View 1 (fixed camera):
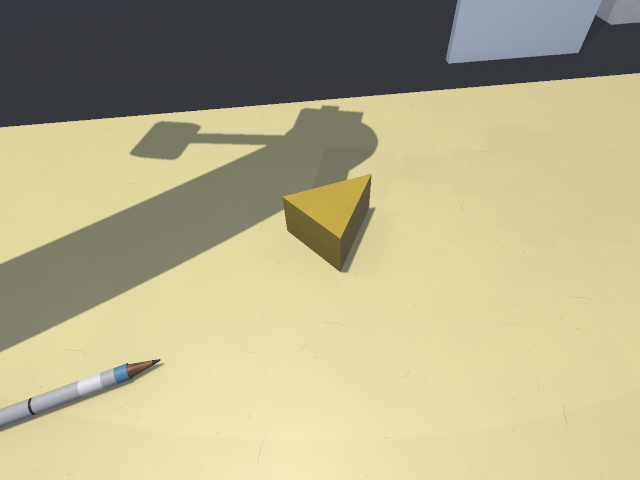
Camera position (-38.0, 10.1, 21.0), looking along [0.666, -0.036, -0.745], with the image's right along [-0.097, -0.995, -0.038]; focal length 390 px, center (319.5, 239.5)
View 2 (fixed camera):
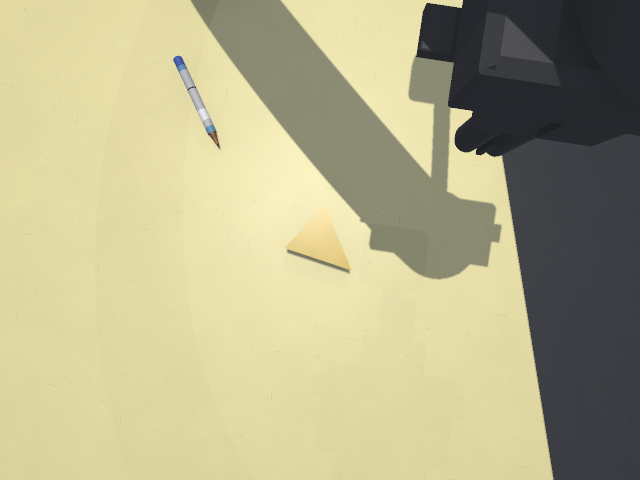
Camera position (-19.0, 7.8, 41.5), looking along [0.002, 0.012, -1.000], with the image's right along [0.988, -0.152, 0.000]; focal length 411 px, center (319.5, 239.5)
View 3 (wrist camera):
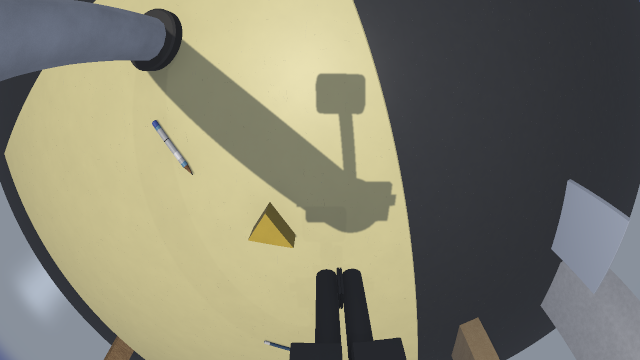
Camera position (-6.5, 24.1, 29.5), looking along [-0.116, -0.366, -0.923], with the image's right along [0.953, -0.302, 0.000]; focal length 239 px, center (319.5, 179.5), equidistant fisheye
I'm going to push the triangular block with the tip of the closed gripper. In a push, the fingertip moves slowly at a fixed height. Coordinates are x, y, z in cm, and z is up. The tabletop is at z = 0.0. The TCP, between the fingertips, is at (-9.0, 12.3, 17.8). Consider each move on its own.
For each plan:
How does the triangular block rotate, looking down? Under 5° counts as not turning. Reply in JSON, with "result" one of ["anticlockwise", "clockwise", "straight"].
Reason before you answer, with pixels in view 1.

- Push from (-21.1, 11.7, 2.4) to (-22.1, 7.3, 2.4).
Center of mass: (332, 219)
Path: (280, 240) to (350, 245)
Looking along the push, its line passes 2.9 cm right of the center of mass.
Pushing on the right turns it counterclockwise.
Answer: {"result": "anticlockwise"}

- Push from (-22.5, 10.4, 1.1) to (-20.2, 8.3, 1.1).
Center of mass: (332, 219)
Path: (304, 266) to (332, 237)
Looking along the push, its line passes 0.7 cm right of the center of mass.
Pushing on the right turns it counterclockwise.
Answer: {"result": "anticlockwise"}

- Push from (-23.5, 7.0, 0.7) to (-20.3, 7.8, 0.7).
Center of mass: (332, 219)
Path: (359, 278) to (339, 241)
Looking along the push, its line passes 0.1 cm right of the center of mass.
The fingertip meets that side 49° from head-on, so it slides along it, and the force ends up left of the center of mass.
That turns it clockwise.
Answer: {"result": "clockwise"}

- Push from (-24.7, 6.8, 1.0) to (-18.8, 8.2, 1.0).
Center of mass: (332, 219)
Path: (365, 290) to (330, 224)
Looking along the push, its line passes 0.1 cm left of the center of mass.
The fingertip meets that side 49° from head-on, so it slides along it, and the force ends up left of the center of mass.
That turns it clockwise.
Answer: {"result": "clockwise"}

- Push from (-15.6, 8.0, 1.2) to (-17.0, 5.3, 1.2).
Center of mass: (332, 219)
Path: (329, 192) to (366, 201)
Looking along the push, its line passes 3.1 cm left of the center of mass.
Pushing on the left turns it clockwise.
Answer: {"result": "clockwise"}

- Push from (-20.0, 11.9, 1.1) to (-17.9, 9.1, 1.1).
Center of mass: (332, 219)
Path: (279, 241) to (316, 215)
Looking along the push, its line passes 1.5 cm left of the center of mass.
Pushing on the left turns it clockwise.
Answer: {"result": "clockwise"}
